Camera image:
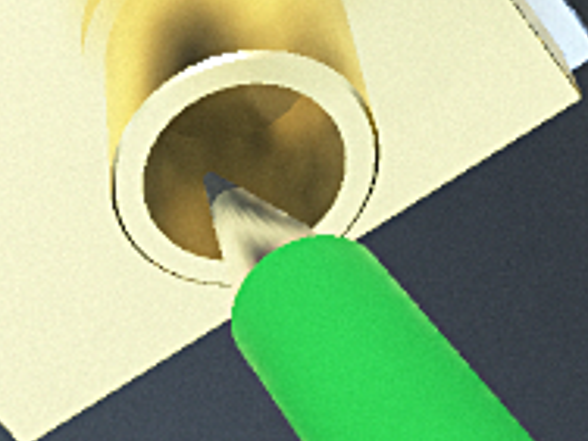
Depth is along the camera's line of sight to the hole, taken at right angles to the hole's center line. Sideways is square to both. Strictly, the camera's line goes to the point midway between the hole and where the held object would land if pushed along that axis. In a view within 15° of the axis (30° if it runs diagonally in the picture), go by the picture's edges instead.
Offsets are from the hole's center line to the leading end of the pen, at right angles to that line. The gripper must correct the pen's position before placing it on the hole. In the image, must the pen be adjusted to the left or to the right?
To the right
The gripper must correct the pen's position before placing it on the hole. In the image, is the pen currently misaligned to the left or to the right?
To the left
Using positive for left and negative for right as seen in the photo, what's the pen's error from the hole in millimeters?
+2.5 mm
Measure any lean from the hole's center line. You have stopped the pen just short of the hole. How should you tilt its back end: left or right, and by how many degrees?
Left, 13°
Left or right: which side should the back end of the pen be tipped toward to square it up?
Left
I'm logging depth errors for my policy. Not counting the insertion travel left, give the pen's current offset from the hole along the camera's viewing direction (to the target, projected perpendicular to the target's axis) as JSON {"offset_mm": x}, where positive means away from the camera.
{"offset_mm": -1.0}
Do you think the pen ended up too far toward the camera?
Yes
